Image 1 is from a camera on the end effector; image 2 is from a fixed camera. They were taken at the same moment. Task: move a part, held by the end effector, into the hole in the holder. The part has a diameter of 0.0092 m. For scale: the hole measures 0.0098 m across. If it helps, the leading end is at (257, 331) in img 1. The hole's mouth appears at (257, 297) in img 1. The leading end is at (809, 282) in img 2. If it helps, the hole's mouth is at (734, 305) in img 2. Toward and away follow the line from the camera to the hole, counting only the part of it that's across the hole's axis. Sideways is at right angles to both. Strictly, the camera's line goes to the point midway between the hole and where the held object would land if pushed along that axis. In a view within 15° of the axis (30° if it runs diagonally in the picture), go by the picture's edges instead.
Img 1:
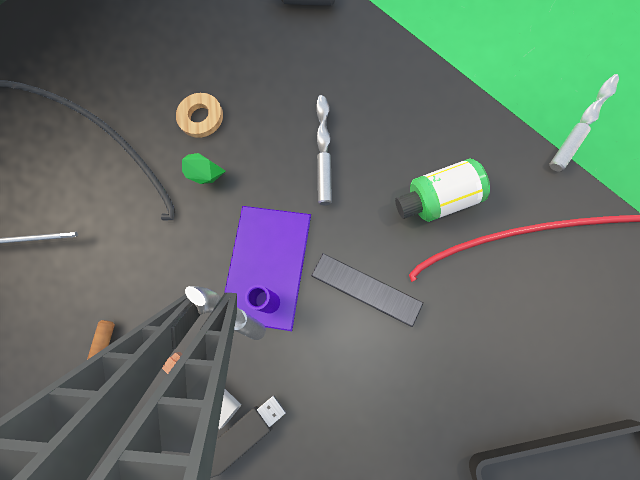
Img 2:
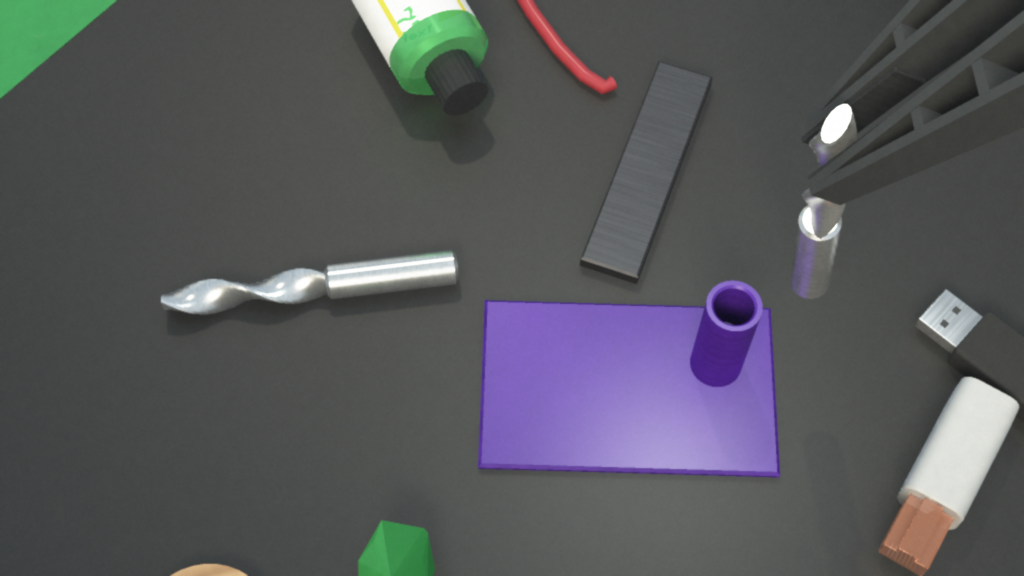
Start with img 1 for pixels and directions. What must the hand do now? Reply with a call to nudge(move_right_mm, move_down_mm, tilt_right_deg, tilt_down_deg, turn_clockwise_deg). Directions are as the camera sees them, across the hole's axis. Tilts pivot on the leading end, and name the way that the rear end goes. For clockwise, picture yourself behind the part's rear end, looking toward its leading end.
nudge(-1.9, -17.8, 3, 8, 0)
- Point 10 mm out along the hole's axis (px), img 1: (252, 295)
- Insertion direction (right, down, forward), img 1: [0.07, 0.24, 0.97]
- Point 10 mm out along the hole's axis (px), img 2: (740, 286)
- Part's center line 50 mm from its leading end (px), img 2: (825, 187)
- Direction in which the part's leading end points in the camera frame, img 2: [0.12, 0.39, 0.91]
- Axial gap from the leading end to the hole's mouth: 4.3 mm
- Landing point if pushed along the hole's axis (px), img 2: (806, 290)
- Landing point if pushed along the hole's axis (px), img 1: (259, 331)
